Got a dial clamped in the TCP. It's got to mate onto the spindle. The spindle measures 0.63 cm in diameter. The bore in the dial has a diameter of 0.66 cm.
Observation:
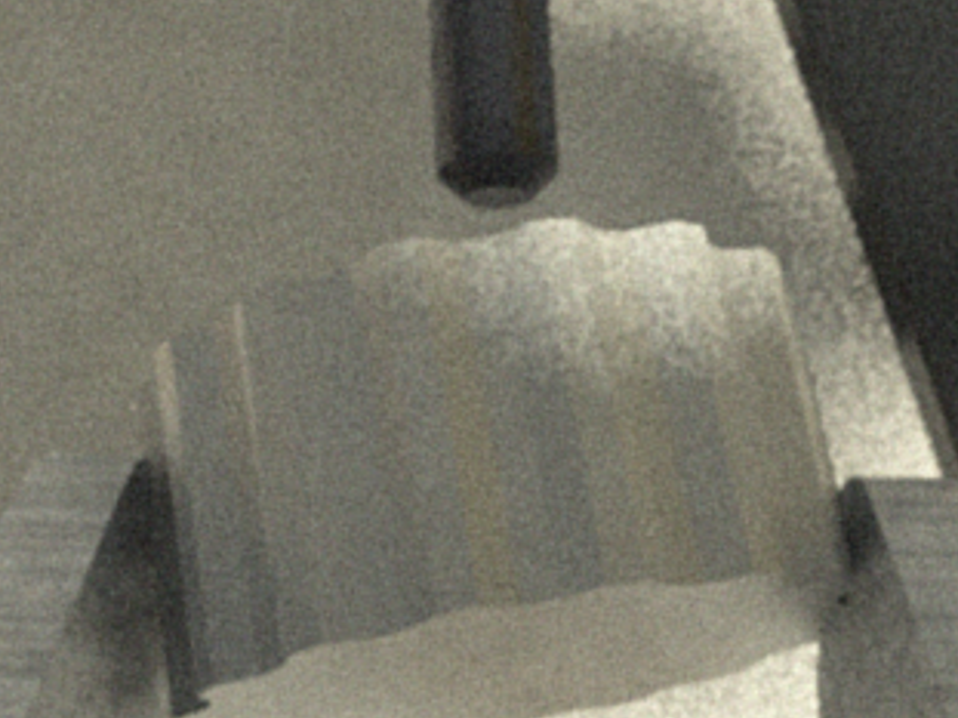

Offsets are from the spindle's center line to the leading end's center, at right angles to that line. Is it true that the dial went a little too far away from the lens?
No
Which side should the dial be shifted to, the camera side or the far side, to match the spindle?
The far side, 9.6 mm.
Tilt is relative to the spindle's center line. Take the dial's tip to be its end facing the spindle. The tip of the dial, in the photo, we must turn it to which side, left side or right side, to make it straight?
right
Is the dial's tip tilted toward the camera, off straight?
No.
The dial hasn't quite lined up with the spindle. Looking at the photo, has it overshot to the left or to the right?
It has overshot to the left.
